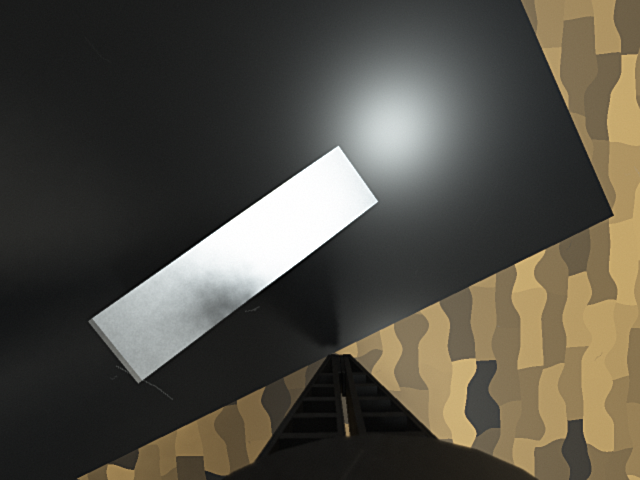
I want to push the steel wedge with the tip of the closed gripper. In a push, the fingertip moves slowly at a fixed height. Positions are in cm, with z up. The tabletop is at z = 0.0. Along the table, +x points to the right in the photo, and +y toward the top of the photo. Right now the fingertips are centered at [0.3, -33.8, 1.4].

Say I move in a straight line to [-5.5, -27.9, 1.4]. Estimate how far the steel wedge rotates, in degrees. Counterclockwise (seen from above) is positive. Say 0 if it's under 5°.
44

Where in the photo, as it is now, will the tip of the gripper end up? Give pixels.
[204, 230]
